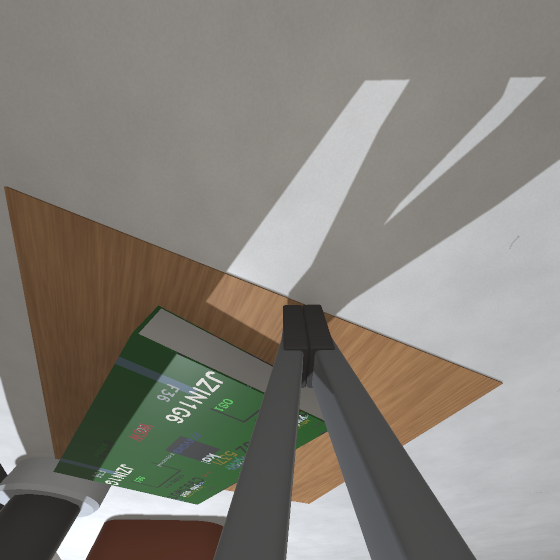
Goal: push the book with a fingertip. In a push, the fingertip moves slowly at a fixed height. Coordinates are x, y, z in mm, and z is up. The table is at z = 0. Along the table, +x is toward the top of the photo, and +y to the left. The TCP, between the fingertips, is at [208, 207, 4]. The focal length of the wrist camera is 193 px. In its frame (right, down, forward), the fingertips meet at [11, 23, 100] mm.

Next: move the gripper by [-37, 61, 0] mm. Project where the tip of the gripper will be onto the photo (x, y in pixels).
[197, 370]

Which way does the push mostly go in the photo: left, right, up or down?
left

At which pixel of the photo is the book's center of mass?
[183, 435]

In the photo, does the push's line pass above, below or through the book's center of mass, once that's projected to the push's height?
Above it

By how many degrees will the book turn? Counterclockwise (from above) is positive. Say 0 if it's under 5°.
11
